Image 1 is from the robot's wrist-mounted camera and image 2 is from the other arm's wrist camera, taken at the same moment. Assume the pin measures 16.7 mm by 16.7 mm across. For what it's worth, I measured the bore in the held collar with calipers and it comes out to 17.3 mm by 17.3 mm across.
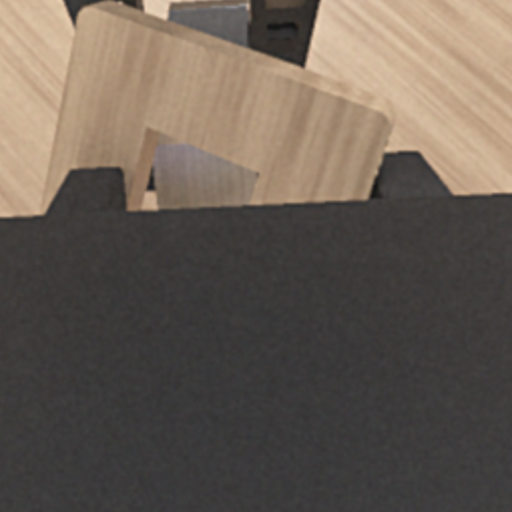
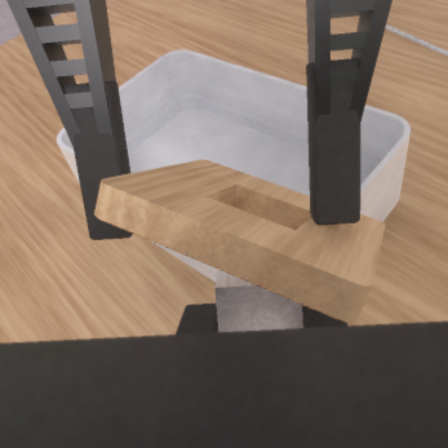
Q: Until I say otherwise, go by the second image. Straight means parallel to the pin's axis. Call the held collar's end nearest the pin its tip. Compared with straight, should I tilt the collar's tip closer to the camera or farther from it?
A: Closer to the camera.
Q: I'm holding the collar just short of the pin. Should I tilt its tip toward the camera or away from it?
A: Toward the camera.
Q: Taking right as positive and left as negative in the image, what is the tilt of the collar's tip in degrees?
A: -20°
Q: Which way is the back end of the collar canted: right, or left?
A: It's canted right.
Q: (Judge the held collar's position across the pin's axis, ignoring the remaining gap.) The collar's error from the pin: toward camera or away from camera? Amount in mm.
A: Toward camera, 5.7 mm.
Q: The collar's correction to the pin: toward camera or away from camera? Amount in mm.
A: Away from camera, 5.7 mm.
